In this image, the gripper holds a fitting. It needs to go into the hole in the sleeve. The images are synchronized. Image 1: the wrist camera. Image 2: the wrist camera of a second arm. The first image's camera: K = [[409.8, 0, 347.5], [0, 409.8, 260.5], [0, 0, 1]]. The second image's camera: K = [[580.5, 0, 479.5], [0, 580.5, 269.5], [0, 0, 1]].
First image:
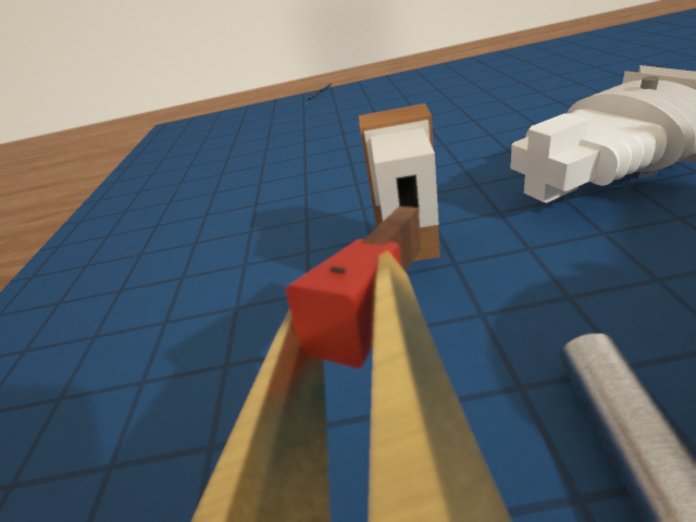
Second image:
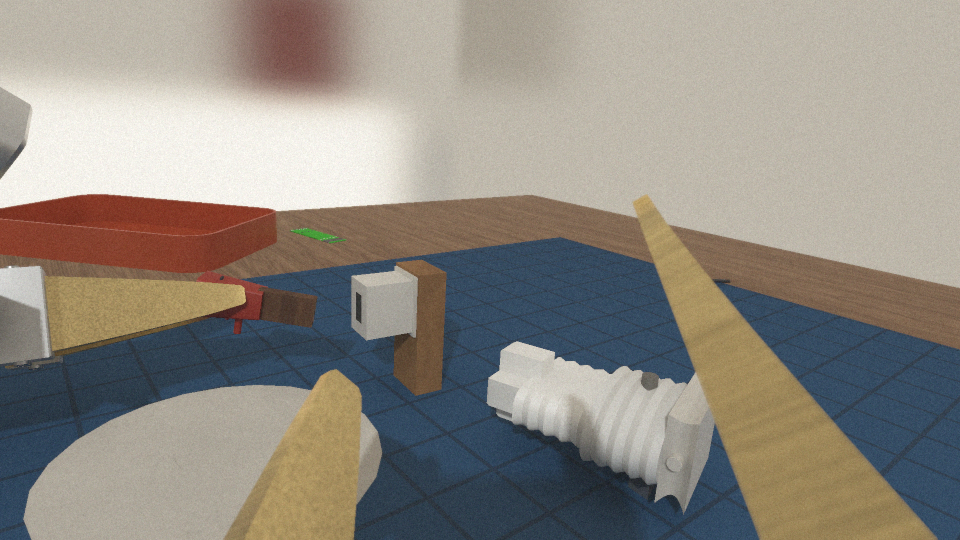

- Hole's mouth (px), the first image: (408, 195)
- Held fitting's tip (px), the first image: (410, 228)
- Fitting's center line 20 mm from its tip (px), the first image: (382, 259)
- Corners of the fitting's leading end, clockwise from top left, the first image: (399, 206), (418, 207), (420, 248), (402, 246)
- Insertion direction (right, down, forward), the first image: [0.00, -0.59, 0.81]
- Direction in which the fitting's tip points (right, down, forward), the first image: [0.46, -0.46, 0.76]
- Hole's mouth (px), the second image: (358, 307)
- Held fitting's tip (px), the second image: (314, 311)
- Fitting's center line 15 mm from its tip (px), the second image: (280, 306)
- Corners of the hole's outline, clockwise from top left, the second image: (356, 291), (361, 295), (361, 323), (356, 319)
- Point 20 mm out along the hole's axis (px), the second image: (316, 313)
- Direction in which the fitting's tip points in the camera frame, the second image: [0.97, 0.18, 0.17]
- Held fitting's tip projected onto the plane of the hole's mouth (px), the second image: (357, 305)
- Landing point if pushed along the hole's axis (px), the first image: (402, 195)
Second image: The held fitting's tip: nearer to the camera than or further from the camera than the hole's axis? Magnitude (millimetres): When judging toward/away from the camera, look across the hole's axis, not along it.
1.5 mm further
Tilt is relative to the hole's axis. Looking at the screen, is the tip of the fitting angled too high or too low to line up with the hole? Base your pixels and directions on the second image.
Too low
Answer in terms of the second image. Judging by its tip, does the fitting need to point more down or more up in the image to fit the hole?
up
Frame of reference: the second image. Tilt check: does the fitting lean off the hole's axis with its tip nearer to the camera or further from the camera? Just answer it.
Nearer
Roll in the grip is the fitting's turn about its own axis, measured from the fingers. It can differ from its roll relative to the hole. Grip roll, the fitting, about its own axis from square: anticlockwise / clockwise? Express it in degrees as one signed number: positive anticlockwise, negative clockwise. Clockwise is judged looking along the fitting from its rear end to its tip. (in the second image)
-29
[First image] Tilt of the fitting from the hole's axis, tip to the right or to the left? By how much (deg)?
25° right
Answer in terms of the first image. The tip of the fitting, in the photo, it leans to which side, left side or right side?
right
